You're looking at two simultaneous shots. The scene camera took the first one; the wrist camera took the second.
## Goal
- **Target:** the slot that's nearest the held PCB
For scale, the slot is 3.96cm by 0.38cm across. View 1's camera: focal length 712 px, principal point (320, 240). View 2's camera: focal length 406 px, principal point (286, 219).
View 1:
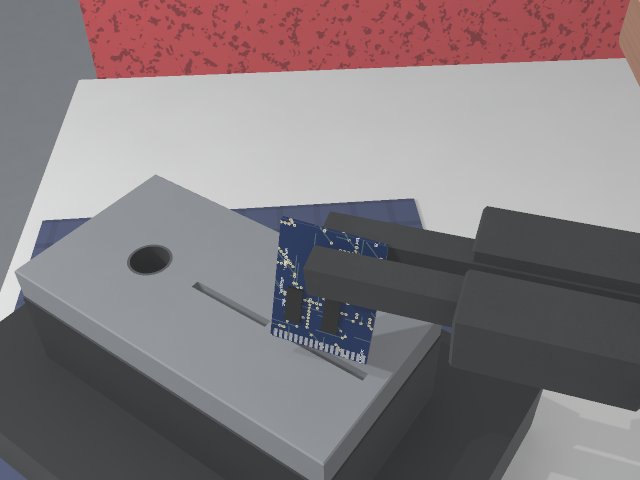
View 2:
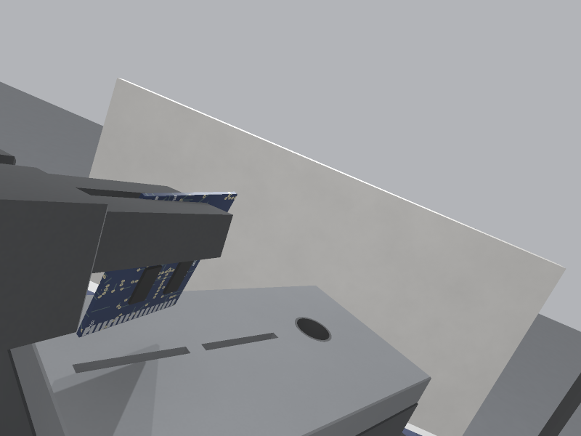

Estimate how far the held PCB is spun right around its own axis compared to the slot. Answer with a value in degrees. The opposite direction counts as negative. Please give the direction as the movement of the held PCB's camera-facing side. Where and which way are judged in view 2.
16
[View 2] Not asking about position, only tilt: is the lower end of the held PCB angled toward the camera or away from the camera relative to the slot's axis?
Away
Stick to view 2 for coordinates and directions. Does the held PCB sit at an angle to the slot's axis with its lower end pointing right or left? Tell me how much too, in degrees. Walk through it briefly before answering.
Lower end at (131, 318)
50 mm back along its center line: (195, 195)
If it were straight, that would be at (178, 178)
The difference has a component of 20.9 px right
At about 3.52 px/mm, that's 20.9 / 3.52 = 5.9 mm
Its tail end leans asin(5.9 / 50) = 7° that way, so its lower end points left
Final answer: Left, 7 degrees
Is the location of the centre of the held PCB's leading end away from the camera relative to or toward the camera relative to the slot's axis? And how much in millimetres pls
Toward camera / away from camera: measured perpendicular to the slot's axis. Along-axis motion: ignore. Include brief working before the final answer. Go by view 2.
View 2: lower end at (131, 318), slot at (137, 358)
View 1: lower end at (318, 348), slot at (322, 353)
Let g be the gap along the axis, d the offset away from view 2's camera, and s the offset to the right in view 2
s ≈ -6.1 mm
In view 2 it looks 11.4 mm out along the axis: 0.79 g + 0.61 d + 0.02 s = 11.4
In view 1 it looks -1.4 mm across the axis (right is positive): -0.93 d - 0.36 s = -1.4
Solving: g = 11.6 mm, d = 3.9 mm
Final answer: Away, 3.9 mm
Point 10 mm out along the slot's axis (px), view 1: (321, 336)
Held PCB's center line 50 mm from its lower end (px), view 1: (334, 232)
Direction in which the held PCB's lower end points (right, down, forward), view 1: [-0.11, 0.85, 0.52]
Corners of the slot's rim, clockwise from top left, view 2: (72, 364), (185, 346), (190, 353), (75, 373)
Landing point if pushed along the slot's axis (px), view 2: (121, 346)
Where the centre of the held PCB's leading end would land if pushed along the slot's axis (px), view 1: (318, 368)
